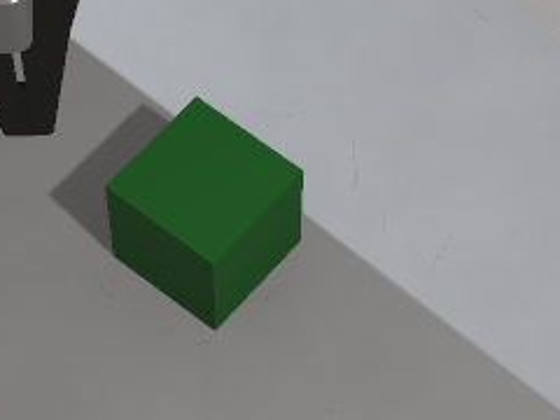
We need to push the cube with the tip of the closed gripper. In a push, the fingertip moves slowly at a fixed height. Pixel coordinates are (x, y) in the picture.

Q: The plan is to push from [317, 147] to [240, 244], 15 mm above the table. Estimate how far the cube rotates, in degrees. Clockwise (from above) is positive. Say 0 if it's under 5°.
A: 19
